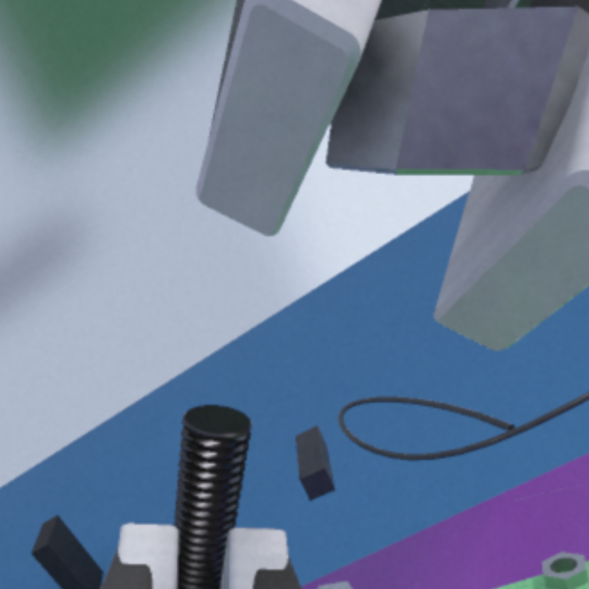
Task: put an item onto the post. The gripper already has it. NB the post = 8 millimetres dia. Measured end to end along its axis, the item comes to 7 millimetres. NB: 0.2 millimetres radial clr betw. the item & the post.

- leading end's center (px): (434, 168)
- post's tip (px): (217, 418)
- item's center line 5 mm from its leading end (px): (458, 66)
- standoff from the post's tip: 23.0 mm
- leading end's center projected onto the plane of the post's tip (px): (341, 469)

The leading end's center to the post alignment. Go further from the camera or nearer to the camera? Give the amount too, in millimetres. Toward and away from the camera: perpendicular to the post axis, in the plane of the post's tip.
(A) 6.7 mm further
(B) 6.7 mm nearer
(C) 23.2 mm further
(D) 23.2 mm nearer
A

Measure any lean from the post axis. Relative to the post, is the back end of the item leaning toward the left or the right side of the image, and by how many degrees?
Toward the left side, 4 degrees

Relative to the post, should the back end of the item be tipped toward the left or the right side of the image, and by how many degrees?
Toward the right side, 4 degrees
